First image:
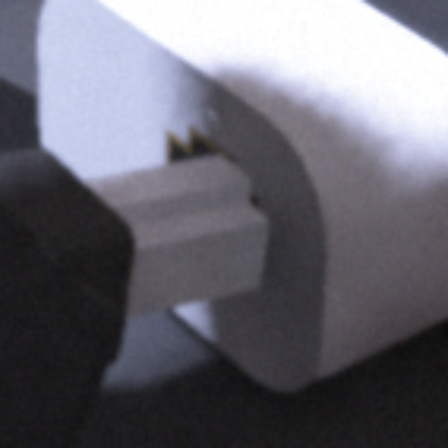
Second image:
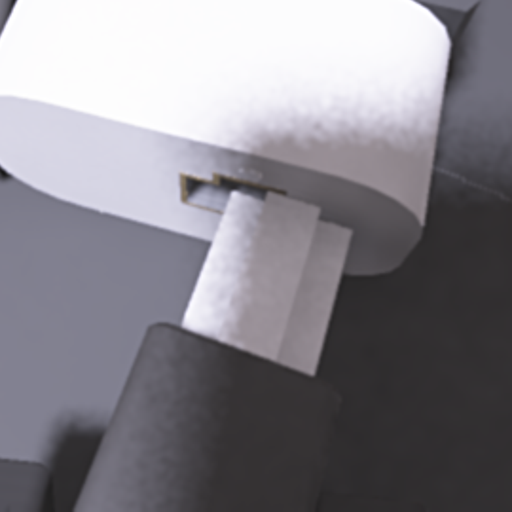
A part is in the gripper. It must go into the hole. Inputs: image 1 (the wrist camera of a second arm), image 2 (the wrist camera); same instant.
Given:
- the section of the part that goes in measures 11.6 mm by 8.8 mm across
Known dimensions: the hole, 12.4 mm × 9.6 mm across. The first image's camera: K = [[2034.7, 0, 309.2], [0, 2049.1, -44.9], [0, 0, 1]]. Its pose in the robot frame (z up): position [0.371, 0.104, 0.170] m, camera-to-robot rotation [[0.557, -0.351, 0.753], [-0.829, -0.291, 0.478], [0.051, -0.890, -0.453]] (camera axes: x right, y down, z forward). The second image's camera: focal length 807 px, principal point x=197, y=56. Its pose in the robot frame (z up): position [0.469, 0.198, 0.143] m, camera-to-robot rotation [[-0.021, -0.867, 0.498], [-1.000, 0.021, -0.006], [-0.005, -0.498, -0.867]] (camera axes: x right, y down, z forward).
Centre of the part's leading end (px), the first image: x=230, y=222
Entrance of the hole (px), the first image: x=209, y=203
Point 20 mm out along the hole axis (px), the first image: x=19, y=280
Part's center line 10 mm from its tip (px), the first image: x=133, y=242
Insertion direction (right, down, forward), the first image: [0.78, -0.25, 0.58]
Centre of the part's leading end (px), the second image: x=288, y=224
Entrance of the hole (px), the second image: x=246, y=205
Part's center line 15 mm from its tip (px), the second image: x=240, y=374
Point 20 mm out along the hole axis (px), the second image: x=190, y=416
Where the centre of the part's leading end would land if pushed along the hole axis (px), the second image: x=290, y=214
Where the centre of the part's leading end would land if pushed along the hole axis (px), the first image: x=239, y=218
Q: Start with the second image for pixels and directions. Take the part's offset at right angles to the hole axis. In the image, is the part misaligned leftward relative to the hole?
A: No
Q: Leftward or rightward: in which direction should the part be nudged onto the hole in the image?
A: Leftward
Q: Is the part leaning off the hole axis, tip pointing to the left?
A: No
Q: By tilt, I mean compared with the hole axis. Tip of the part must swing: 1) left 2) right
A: 1
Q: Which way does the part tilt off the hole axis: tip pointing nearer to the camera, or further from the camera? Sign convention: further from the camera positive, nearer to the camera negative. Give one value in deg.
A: 8
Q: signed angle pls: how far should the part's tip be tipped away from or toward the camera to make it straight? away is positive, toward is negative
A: -8°
